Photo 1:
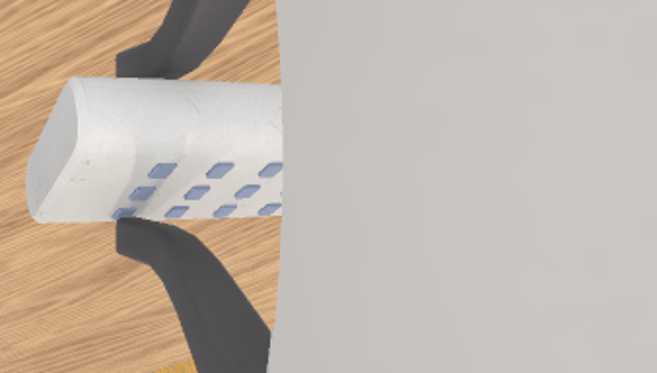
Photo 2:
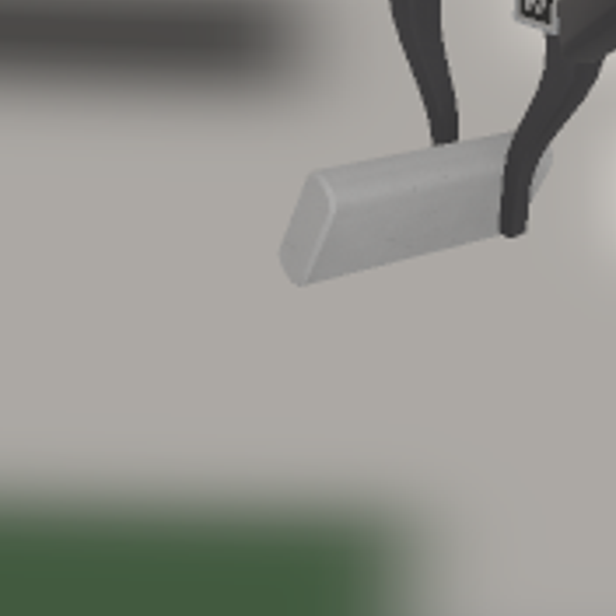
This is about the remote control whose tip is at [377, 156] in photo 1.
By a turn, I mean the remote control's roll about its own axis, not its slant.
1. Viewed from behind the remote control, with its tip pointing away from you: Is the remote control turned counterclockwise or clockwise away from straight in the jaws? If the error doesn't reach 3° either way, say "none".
counterclockwise
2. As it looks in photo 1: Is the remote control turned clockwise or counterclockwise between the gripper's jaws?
counterclockwise
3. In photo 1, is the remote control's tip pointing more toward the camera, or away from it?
away
